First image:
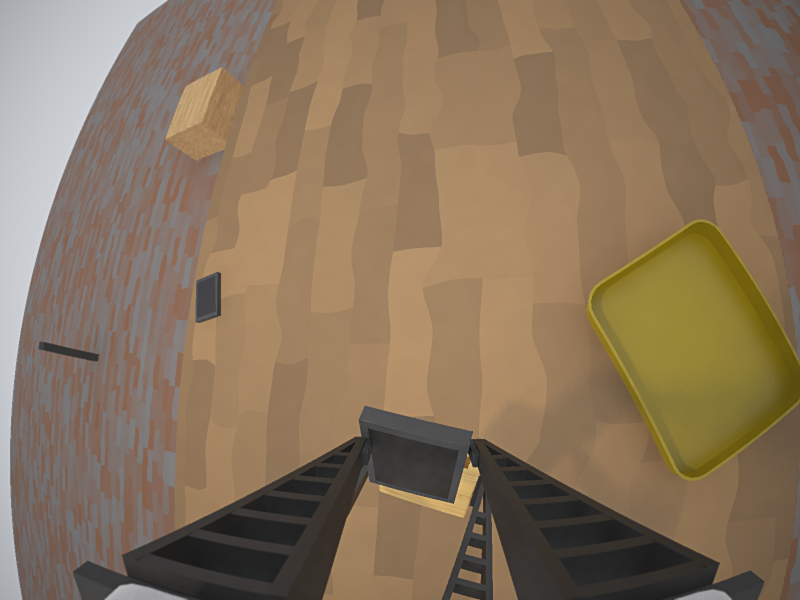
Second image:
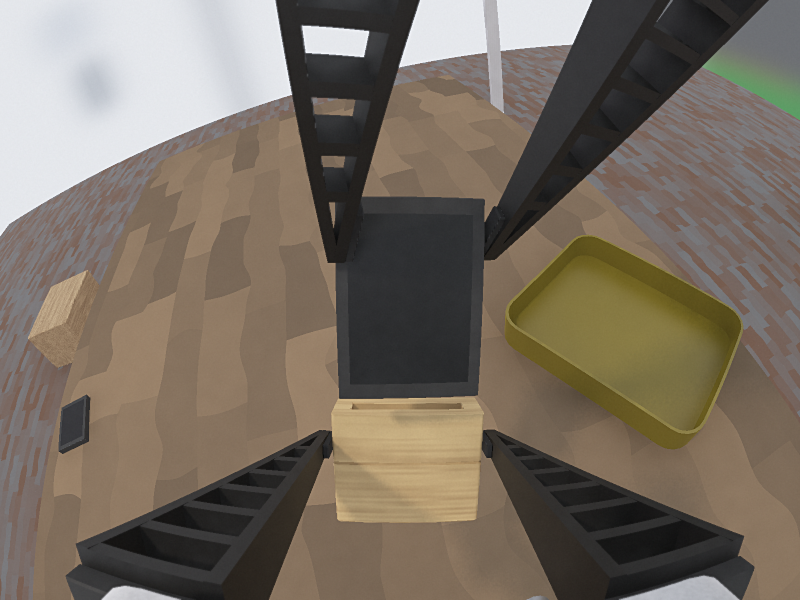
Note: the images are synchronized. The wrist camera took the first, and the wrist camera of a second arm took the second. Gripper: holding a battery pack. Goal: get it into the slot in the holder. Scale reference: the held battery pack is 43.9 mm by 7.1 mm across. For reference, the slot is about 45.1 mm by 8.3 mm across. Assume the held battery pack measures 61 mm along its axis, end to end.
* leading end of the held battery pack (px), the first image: [413, 487]
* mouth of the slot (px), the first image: [432, 452]
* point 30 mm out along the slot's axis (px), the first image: [436, 421]
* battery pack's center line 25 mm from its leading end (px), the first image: [413, 466]
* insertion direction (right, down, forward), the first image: [-0.02, 0.81, 0.59]
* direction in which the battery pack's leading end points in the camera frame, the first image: [0.01, 0.75, 0.66]
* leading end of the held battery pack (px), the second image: [408, 394]
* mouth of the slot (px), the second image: [407, 406]
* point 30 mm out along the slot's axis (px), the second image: [407, 333]
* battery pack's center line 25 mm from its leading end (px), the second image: [409, 318]
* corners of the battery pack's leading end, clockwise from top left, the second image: [340, 391], [472, 388], [477, 396], [339, 399]
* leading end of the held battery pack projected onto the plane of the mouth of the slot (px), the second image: [408, 437]
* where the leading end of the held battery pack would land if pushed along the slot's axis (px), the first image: [411, 500]

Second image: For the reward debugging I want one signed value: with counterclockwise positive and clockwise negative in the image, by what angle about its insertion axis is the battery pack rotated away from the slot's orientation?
4°

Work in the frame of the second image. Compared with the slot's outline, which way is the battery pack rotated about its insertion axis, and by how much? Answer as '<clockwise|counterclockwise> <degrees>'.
counterclockwise 4

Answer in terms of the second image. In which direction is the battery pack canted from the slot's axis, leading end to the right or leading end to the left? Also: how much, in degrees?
0°

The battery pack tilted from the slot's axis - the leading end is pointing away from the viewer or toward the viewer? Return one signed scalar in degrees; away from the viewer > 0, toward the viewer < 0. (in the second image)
6

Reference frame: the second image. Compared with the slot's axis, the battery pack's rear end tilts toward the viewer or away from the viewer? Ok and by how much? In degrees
6° toward

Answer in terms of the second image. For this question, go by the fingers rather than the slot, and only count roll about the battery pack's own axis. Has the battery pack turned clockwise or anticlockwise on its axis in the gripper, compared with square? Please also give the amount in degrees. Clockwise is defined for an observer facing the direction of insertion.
15° clockwise

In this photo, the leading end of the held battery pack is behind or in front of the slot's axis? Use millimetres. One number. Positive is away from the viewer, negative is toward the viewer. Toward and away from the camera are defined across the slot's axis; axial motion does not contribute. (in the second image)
-34

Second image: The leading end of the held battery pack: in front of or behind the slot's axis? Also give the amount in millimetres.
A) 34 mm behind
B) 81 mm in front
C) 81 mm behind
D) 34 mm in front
D
